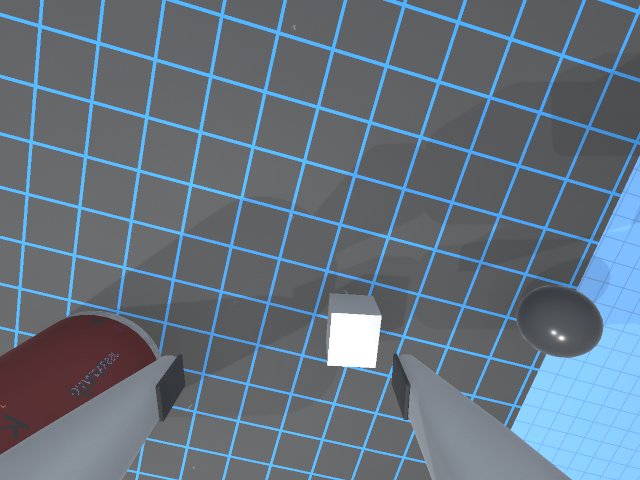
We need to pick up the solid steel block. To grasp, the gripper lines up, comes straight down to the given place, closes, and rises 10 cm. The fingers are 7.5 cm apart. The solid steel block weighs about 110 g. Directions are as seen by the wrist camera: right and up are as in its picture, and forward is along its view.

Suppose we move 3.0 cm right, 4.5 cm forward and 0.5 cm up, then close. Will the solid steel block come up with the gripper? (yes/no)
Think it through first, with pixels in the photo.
Open fingertips: (282, 324) and (432, 323)
Their height above the table: 1.0 cm
Way in: clear.
The fingers overlap it by 1.3 cm from their tips.
Width at the pads: 2.2 cm
Once gripped, the pads press on it head-on.
Weight: about 110 g
Center of mass: (351, 328), 0.2 cm horizontally from the middle of where it's gripped
The pads can hold that.
Answer: yes
